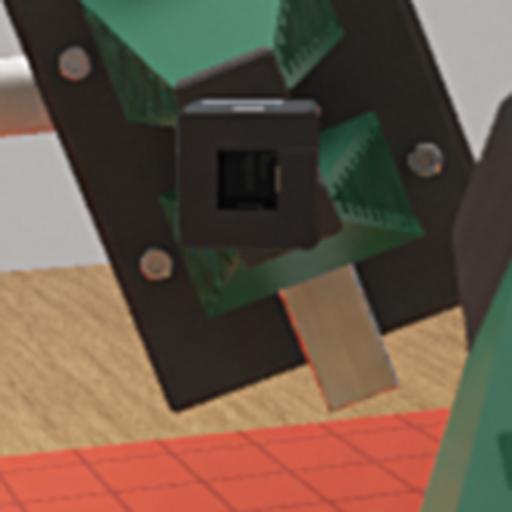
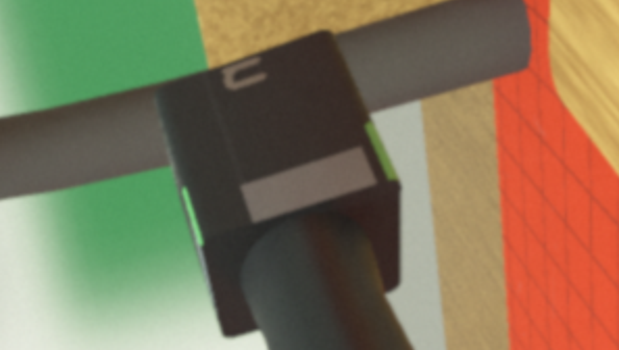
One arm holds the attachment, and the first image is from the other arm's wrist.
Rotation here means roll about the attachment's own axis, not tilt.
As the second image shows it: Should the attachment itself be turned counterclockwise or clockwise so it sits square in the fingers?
clockwise
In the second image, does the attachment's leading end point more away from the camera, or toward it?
away
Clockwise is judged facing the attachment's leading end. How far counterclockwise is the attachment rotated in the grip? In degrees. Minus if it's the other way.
-21
